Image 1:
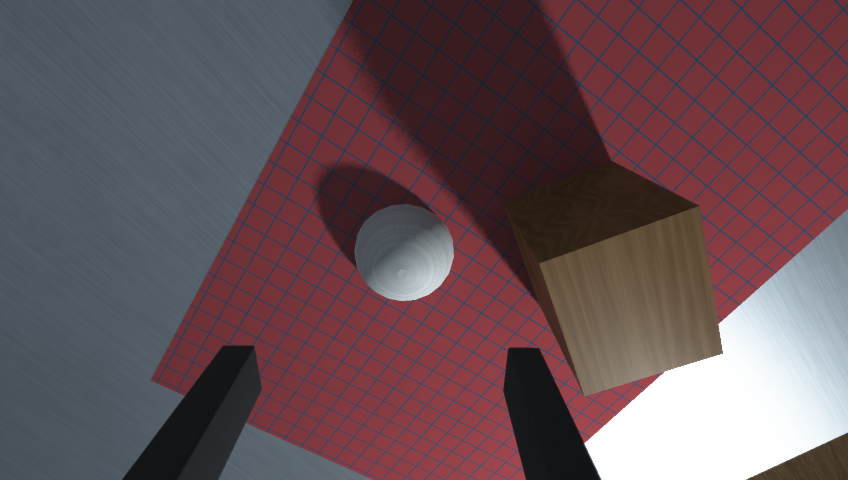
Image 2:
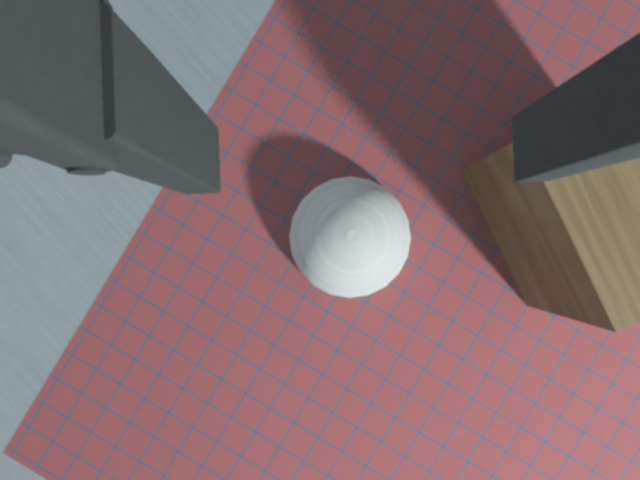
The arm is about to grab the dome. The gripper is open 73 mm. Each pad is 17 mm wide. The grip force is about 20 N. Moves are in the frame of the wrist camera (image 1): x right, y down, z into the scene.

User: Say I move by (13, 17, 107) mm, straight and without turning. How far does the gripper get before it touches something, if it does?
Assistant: All the way

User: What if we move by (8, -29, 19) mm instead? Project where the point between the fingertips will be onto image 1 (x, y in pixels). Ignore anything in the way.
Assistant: (412, 267)

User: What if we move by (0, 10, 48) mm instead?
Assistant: (394, 357)

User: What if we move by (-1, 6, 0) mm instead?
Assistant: (377, 391)

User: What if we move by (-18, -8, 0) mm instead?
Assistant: (322, 342)

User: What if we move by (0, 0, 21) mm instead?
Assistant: (388, 351)

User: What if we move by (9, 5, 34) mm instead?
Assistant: (415, 353)

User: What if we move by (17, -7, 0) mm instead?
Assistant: (441, 346)
